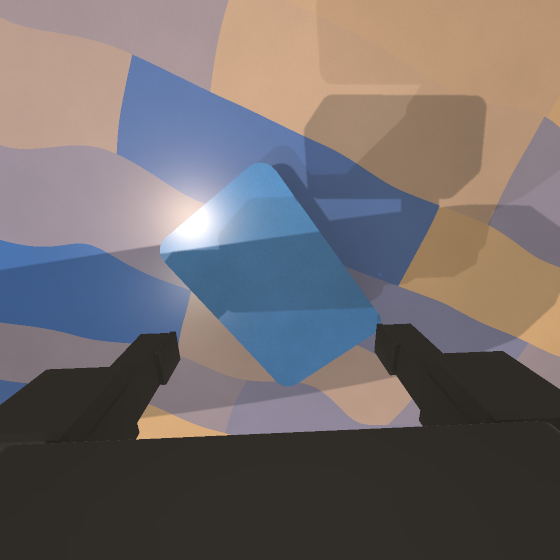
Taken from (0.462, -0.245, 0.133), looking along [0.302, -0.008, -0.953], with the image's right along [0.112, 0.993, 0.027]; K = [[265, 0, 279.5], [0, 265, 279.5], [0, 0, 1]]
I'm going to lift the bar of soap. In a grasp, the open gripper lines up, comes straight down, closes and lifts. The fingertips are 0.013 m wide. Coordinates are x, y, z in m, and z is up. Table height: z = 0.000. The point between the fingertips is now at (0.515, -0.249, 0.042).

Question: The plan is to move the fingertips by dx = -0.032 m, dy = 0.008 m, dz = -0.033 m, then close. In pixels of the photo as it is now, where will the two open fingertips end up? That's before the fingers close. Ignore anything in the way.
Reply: (203, 244) and (365, 239)

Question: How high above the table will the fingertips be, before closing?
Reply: 0.009 m

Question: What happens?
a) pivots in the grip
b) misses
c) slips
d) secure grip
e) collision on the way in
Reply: e

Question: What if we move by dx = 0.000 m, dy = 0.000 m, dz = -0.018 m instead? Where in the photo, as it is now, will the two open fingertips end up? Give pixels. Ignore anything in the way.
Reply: (192, 323) and (360, 317)
